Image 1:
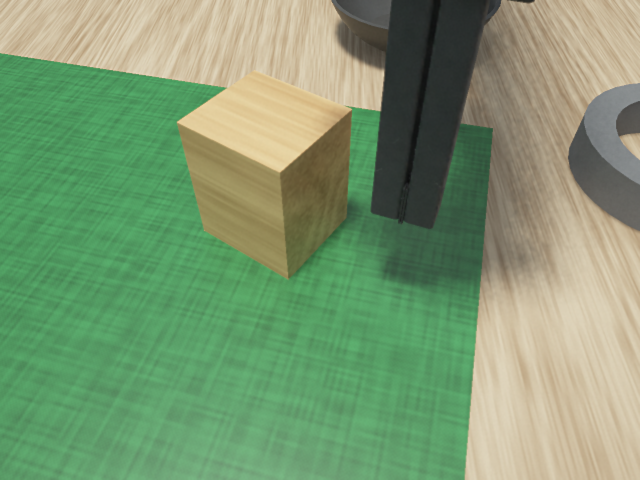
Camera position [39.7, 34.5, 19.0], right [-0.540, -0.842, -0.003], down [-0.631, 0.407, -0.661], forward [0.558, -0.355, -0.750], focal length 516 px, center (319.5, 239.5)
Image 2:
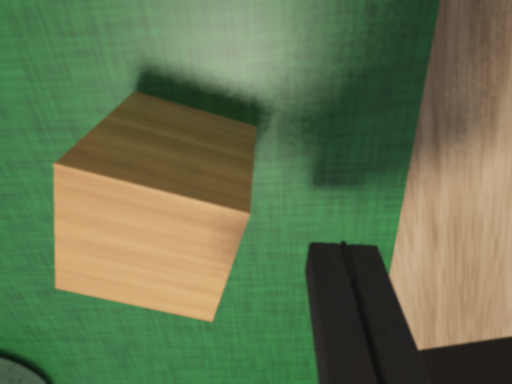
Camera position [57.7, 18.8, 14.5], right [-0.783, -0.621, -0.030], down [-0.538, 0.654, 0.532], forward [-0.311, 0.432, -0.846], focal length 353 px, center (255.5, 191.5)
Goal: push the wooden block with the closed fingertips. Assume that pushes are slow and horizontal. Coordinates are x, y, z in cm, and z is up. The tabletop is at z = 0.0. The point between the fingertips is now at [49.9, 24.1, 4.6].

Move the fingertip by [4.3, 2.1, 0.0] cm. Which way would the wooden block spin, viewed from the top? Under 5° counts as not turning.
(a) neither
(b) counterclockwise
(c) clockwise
a

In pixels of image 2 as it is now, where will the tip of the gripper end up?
[211, 233]

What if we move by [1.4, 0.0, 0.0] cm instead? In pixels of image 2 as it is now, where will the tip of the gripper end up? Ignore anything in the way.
[312, 238]
